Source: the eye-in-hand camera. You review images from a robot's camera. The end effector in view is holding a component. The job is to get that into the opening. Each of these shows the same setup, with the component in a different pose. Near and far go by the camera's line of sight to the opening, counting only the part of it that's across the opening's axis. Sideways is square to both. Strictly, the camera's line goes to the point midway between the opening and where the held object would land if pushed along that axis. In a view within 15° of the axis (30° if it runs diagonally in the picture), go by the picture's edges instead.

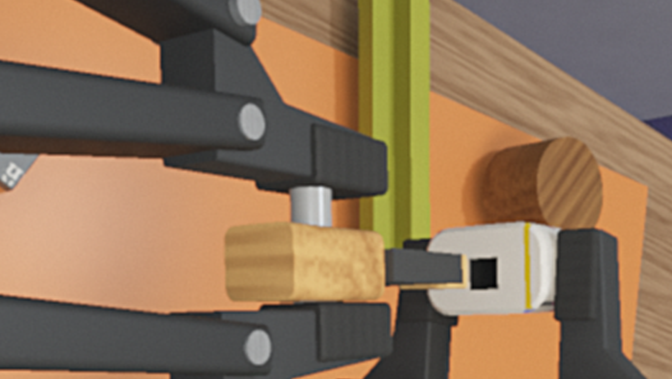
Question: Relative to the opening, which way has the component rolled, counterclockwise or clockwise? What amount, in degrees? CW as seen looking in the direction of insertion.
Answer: 0°
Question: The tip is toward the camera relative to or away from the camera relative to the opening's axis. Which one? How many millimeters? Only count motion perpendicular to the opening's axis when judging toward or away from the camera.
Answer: 0.0 mm
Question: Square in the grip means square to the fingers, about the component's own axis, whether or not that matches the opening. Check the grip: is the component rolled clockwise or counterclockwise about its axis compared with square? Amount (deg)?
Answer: 0°
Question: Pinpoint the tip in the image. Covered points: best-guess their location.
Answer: [455, 272]
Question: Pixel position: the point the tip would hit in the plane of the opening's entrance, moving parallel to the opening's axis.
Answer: [483, 273]
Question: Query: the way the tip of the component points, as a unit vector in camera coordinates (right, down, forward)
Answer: [0.52, -0.03, 0.85]

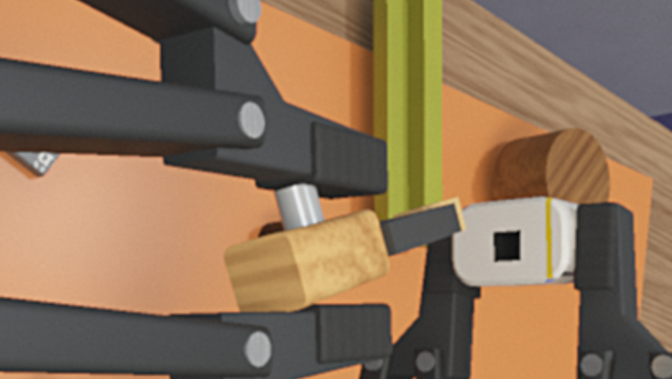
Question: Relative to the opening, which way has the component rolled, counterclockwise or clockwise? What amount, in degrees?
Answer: counterclockwise, 7°
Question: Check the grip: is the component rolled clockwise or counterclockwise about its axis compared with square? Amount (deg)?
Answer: counterclockwise, 8°
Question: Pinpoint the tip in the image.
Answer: [450, 215]
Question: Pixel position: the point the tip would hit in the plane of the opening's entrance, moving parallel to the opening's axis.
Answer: [509, 224]
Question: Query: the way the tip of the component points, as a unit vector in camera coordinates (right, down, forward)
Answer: [0.49, -0.26, 0.83]

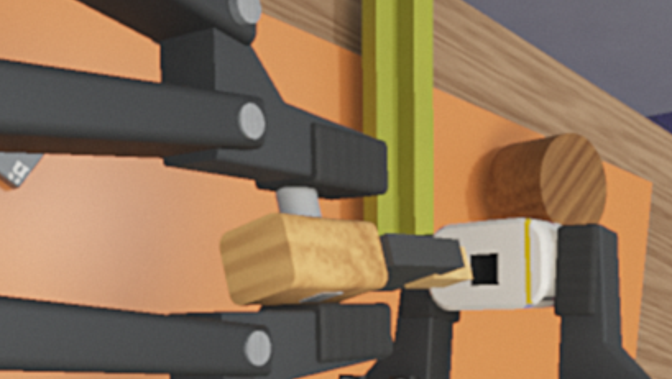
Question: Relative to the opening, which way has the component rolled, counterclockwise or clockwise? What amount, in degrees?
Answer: counterclockwise, 14°
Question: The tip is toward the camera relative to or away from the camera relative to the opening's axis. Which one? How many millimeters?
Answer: toward, 1.2 mm
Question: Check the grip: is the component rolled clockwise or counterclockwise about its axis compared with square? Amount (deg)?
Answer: counterclockwise, 14°
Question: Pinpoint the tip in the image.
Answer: [457, 267]
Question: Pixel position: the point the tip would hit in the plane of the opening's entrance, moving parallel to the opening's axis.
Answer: [489, 269]
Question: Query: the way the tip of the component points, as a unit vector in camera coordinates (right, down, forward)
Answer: [0.54, -0.04, 0.84]

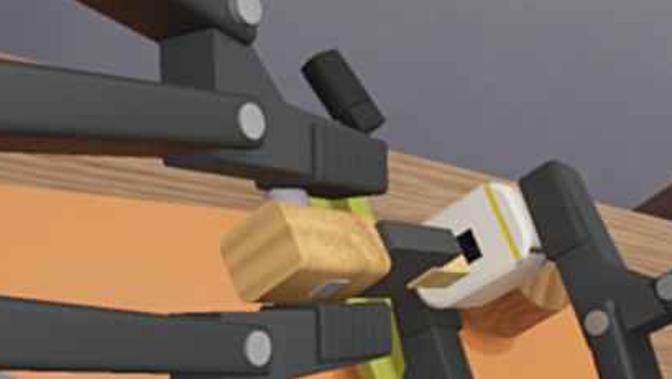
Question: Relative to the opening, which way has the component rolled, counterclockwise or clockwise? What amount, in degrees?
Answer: counterclockwise, 3°
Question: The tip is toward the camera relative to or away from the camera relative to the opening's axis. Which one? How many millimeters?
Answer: toward, 1.9 mm
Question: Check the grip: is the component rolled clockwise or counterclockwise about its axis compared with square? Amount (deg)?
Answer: counterclockwise, 27°
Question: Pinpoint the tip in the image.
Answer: [454, 266]
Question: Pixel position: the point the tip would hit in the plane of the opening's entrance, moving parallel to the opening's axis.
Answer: [470, 267]
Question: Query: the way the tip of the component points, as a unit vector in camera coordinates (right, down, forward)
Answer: [0.52, -0.02, 0.86]

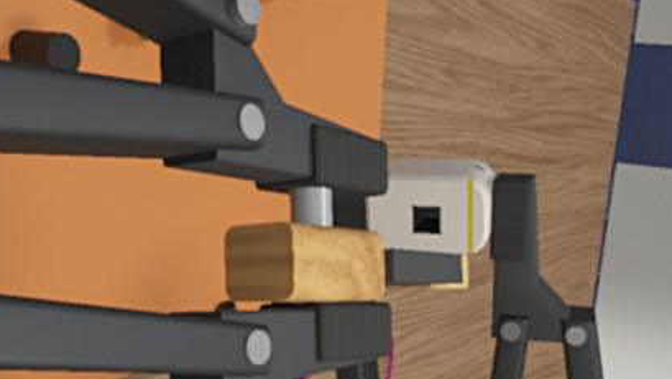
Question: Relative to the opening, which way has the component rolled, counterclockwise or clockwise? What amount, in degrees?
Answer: counterclockwise, 9°
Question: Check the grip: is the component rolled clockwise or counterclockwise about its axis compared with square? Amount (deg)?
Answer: 0°
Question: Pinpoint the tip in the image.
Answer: [455, 272]
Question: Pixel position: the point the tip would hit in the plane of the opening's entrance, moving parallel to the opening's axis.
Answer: [476, 224]
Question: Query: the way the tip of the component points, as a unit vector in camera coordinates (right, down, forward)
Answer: [0.52, -0.03, 0.85]

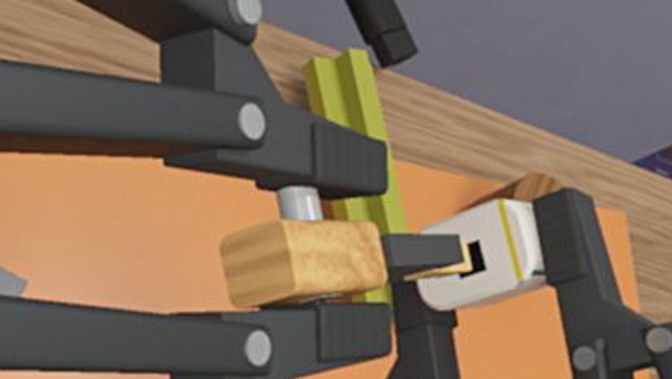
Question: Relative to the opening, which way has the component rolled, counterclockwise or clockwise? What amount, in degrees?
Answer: clockwise, 4°
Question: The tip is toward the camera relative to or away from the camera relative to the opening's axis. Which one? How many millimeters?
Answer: toward, 3.1 mm
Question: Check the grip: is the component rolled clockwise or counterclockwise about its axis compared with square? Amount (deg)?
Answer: counterclockwise, 10°
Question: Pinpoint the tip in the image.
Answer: [457, 257]
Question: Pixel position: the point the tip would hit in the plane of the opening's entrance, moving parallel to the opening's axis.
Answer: [483, 258]
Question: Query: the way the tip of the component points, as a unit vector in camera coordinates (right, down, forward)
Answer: [0.53, -0.09, 0.84]

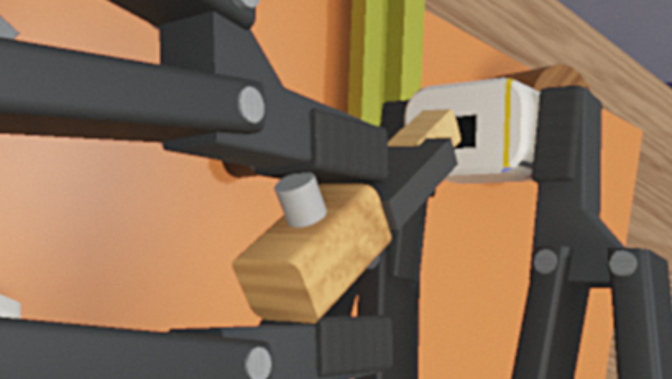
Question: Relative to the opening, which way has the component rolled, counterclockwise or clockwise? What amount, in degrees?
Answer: clockwise, 2°
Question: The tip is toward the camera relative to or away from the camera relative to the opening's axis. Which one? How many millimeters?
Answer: toward, 1.8 mm
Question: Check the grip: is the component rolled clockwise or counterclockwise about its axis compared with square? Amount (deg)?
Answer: clockwise, 6°
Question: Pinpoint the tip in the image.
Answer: [444, 122]
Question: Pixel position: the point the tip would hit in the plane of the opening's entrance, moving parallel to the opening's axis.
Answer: [470, 131]
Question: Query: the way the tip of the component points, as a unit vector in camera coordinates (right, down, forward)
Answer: [0.46, -0.59, 0.66]

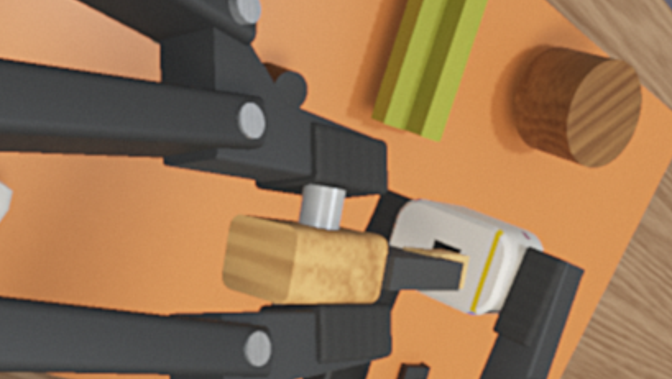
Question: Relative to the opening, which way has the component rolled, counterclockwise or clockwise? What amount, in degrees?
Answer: counterclockwise, 8°
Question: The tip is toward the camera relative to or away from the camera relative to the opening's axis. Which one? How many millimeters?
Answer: toward, 5.5 mm
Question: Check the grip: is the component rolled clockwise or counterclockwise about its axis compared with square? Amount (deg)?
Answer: clockwise, 14°
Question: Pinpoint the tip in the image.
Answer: [455, 269]
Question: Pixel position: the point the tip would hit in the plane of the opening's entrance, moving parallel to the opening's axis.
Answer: [466, 269]
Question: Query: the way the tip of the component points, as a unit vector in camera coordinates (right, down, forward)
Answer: [0.52, -0.03, 0.85]
